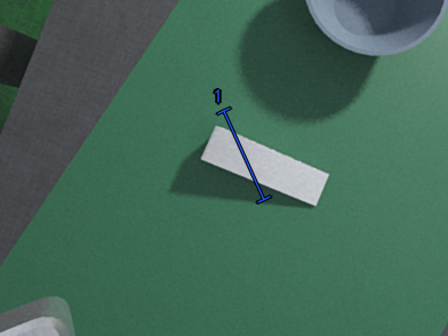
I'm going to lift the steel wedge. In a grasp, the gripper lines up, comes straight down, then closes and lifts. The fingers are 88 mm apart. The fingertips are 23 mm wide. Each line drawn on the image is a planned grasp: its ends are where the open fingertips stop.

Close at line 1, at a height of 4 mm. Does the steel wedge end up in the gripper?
Yes.
